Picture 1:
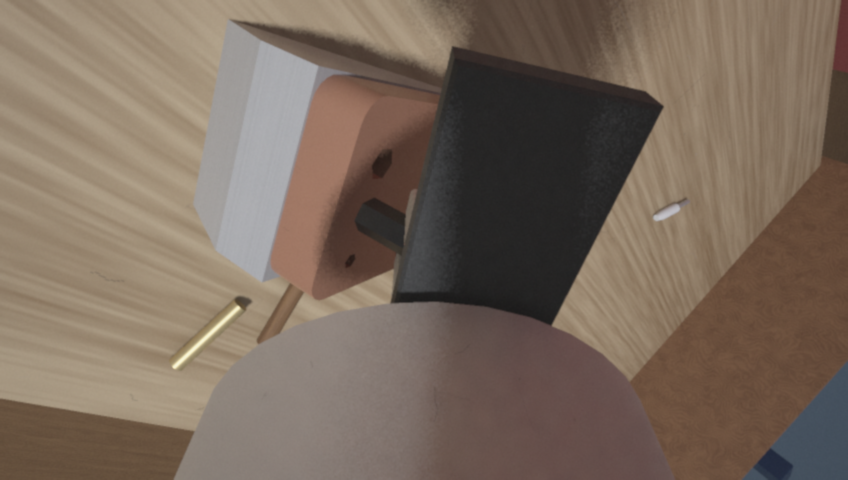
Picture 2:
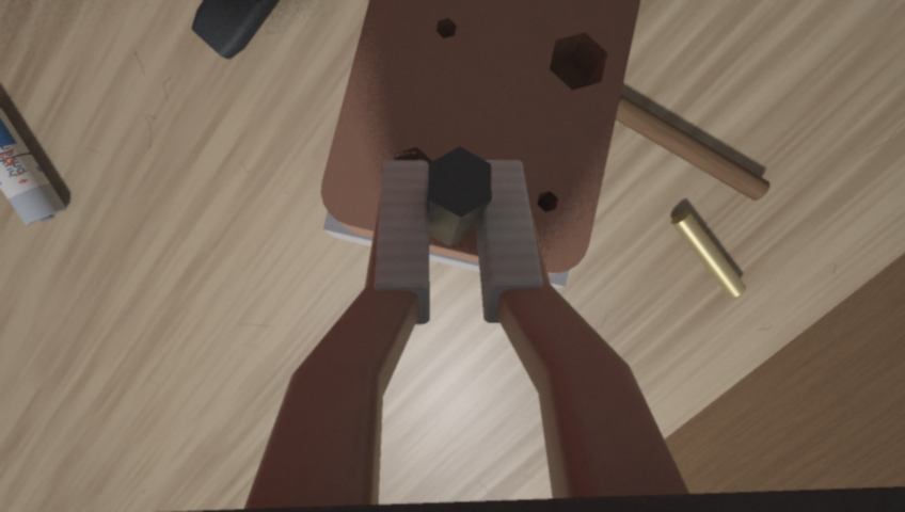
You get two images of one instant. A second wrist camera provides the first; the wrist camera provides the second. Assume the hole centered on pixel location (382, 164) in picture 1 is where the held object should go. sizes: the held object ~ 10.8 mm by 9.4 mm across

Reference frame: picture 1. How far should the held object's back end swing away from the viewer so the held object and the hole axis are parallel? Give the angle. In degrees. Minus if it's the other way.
0
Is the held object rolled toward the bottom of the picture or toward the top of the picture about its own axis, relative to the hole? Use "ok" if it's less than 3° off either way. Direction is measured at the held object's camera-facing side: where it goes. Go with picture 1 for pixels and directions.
down
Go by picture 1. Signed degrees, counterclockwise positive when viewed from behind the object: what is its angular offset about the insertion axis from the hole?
+14
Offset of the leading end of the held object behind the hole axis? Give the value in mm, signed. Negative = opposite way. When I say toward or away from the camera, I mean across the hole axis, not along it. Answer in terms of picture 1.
-7.5
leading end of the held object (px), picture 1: (366, 213)
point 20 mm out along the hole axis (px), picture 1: (436, 191)
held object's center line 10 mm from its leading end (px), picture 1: (393, 229)
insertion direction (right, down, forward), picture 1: [-0.82, -0.46, 0.35]
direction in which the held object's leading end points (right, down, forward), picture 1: [-0.82, -0.46, 0.35]
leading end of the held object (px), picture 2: (449, 223)
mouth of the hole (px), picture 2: (411, 168)
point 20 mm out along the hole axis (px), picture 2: (408, 144)
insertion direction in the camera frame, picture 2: [-0.04, 0.08, 1.00]
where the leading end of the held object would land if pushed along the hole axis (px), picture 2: (448, 227)
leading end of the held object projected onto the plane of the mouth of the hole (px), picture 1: (347, 203)
